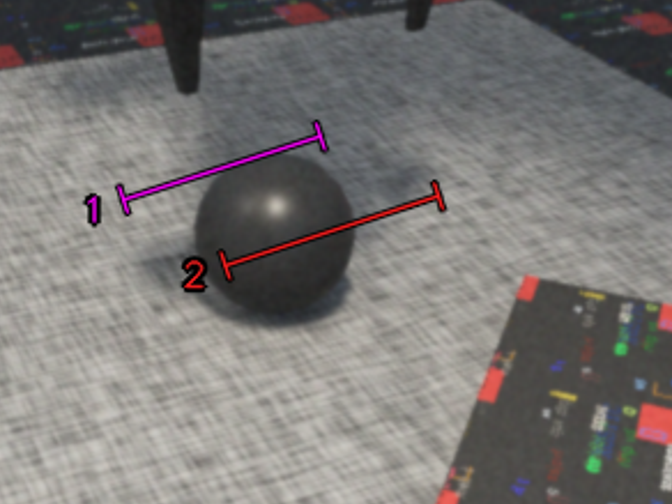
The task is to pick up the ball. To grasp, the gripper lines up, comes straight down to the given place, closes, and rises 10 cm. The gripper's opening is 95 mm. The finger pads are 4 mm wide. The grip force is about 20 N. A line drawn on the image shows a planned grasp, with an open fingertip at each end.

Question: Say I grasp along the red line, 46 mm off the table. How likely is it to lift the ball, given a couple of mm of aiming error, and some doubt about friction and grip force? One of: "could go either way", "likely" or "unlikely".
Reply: unlikely
